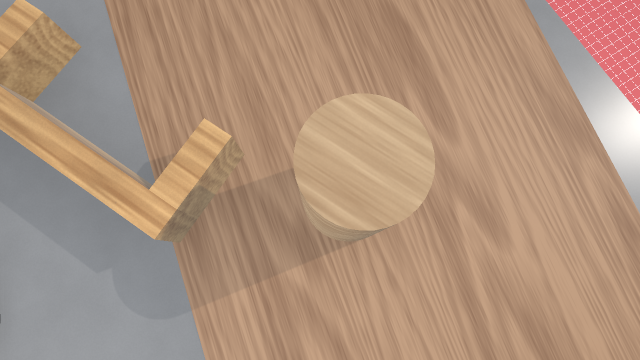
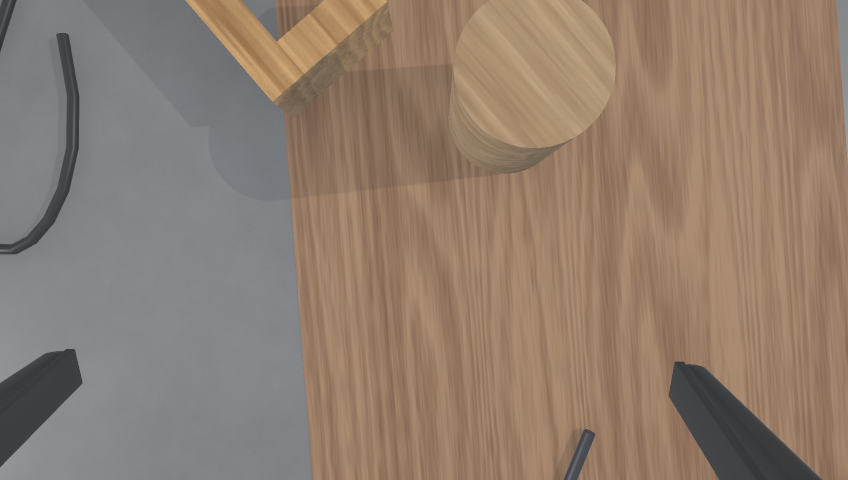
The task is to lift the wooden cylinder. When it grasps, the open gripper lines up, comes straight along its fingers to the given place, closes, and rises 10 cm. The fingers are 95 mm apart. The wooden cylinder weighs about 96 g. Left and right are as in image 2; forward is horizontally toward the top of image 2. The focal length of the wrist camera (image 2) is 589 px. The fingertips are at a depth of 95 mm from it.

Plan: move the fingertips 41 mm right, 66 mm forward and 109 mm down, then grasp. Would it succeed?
Yes.

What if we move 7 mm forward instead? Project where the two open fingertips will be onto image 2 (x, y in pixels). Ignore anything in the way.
(79, 320) and (670, 331)

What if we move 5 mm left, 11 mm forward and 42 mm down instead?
(165, 279) and (576, 286)
